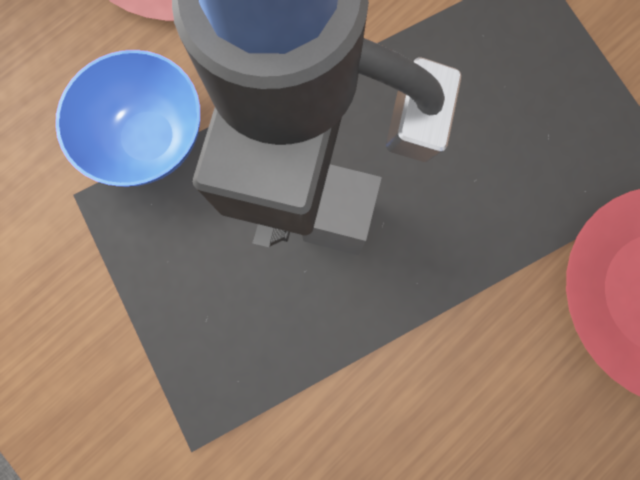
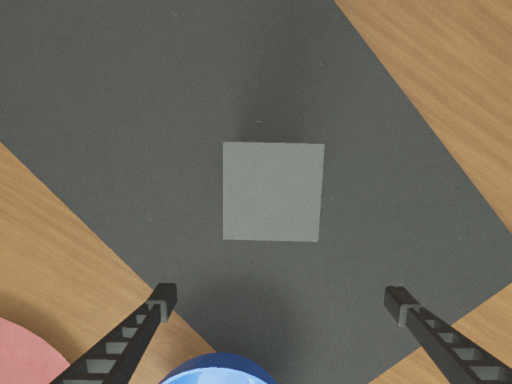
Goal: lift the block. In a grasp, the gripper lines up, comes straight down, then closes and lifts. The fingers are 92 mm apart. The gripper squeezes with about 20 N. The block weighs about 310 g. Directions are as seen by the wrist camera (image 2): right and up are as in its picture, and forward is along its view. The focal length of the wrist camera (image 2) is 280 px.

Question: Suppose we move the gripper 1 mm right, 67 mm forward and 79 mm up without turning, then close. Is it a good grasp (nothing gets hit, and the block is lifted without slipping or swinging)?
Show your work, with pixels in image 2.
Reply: Open fingertips: (205, 142) and (339, 144)
Their height above the table: 66 mm
Way in: clear.
The fingers overlap it by 26 mm from their tips.
Width at the pads: 60 mm
Once gripped, the pads press on it head-on.
Weight: about 310 g
Center of mass: (269, 182), 30 mm horizontally from the middle of where it's gripped
The pads can hold that.
Answer: Yes.

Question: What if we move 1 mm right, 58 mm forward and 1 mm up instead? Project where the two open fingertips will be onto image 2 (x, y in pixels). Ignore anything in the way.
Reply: (203, 259) and (345, 261)

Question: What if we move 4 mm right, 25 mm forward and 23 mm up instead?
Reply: (197, 232) and (369, 234)

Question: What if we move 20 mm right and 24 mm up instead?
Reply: (222, 238) and (429, 241)

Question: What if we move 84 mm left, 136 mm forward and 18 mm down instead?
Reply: (128, 259) and (226, 261)
